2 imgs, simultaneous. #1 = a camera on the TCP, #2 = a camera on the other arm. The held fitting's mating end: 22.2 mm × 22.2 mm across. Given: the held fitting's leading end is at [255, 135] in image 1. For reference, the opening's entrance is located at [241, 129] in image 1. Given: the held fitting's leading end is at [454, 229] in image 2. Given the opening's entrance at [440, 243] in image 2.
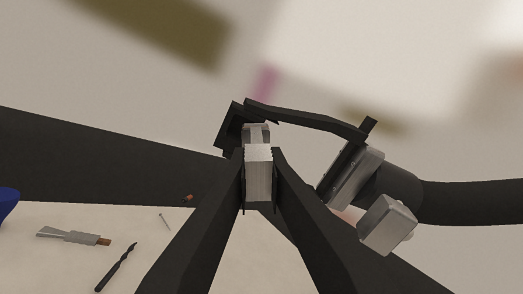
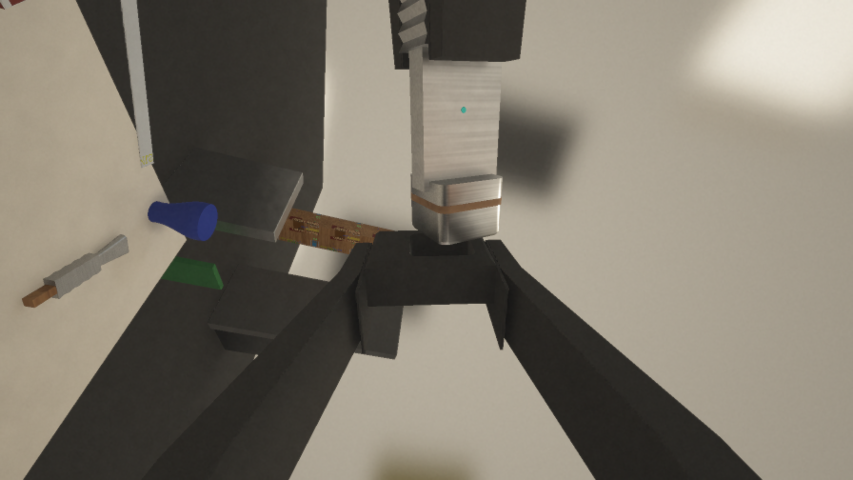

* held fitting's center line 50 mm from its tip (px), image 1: [257, 162]
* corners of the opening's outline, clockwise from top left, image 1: [234, 113], [258, 123], [247, 145], [224, 135]
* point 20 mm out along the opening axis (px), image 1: [240, 137]
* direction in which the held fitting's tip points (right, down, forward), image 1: [-0.05, -0.40, 0.91]
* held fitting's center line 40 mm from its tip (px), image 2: [456, 97]
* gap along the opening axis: 9.5 mm
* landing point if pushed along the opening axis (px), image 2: [453, 256]
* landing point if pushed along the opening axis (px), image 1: [255, 131]
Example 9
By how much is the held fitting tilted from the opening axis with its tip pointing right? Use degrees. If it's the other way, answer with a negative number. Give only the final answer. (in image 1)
0
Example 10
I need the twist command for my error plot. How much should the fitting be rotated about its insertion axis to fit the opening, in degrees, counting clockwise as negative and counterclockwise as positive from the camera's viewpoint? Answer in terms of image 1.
-26°
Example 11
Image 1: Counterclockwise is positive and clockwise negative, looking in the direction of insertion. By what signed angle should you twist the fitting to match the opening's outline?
-26°
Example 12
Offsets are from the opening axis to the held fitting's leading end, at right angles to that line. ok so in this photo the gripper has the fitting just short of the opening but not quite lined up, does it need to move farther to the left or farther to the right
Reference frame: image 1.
farther to the left
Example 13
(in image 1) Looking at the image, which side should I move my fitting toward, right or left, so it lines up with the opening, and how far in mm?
Left, 12.4 mm
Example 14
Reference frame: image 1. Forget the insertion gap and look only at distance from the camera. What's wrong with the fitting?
Too far from the camera.
